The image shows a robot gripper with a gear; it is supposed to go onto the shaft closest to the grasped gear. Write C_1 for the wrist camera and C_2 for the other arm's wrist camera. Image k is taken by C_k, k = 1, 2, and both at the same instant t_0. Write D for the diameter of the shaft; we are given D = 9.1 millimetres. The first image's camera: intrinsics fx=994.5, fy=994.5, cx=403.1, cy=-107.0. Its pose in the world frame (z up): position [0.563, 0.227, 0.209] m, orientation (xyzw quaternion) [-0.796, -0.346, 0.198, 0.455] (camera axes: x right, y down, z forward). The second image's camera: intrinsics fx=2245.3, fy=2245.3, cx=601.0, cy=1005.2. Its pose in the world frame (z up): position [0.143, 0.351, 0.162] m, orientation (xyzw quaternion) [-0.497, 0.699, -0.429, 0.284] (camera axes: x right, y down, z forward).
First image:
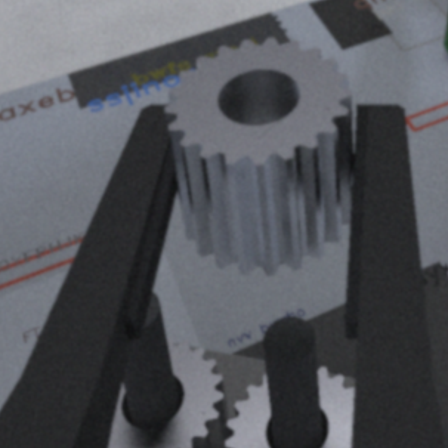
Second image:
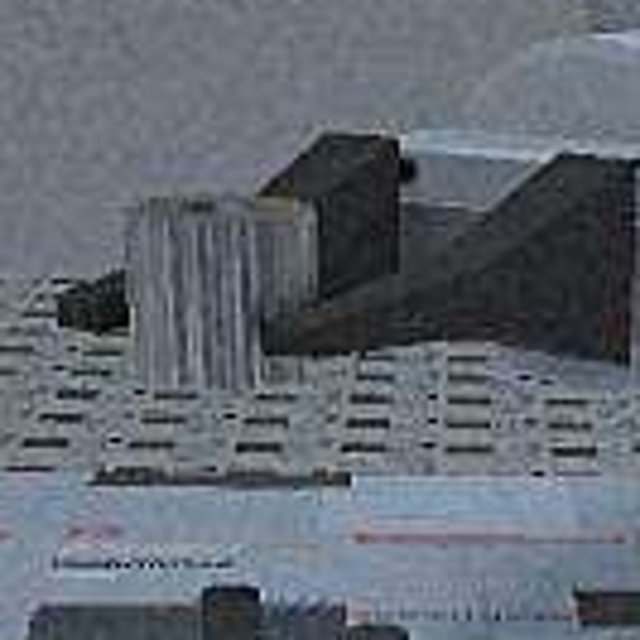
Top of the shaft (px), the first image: (289, 339)
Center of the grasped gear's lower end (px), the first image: (269, 204)
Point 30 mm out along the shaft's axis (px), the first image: (277, 218)
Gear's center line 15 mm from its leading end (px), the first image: (262, 133)
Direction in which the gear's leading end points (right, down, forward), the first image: [0.00, 0.86, 0.51]
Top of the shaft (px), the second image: (230, 593)
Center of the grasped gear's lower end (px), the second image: (226, 369)
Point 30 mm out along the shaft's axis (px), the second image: (220, 392)
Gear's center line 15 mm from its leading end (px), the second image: (221, 261)
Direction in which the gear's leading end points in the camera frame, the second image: [-0.03, 0.88, 0.47]
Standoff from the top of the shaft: 33.4 mm
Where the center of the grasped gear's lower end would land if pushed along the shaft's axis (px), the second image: (237, 593)
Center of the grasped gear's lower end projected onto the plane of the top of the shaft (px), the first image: (282, 341)
